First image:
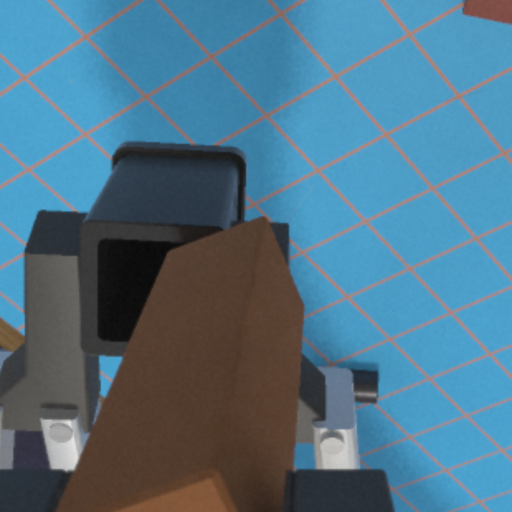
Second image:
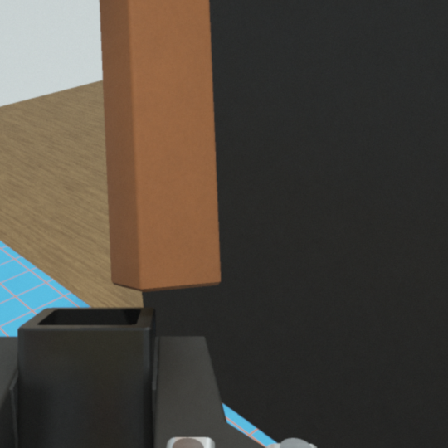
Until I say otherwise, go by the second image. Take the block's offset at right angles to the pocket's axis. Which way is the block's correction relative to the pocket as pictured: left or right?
Left

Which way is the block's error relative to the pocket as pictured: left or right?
Right

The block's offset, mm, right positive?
14.5 mm

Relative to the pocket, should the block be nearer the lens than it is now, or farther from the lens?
Nearer

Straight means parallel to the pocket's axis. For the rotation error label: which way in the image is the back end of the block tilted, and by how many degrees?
Left, 2°

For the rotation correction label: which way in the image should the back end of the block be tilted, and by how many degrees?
Right, 2°

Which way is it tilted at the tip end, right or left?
right
